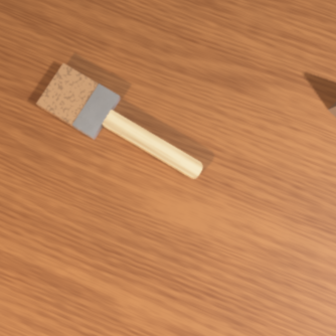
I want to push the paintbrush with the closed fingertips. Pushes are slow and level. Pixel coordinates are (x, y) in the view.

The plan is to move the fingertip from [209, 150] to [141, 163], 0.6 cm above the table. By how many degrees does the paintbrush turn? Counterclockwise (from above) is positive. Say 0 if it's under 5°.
-24
